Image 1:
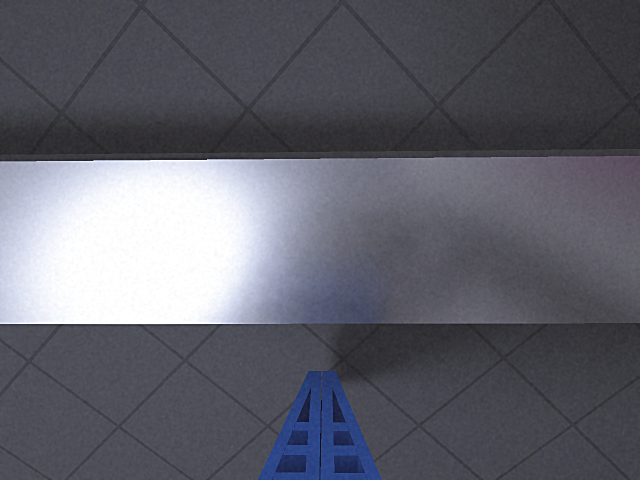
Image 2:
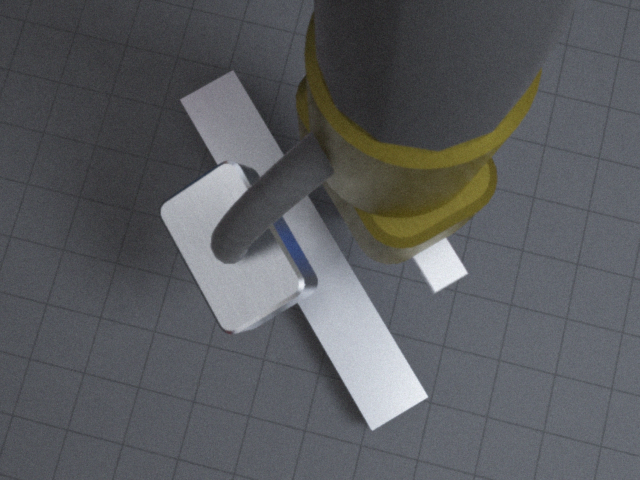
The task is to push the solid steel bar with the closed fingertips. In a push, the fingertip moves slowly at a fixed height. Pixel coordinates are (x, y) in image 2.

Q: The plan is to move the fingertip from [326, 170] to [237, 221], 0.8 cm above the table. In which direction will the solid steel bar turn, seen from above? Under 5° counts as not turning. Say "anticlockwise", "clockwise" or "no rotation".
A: anticlockwise
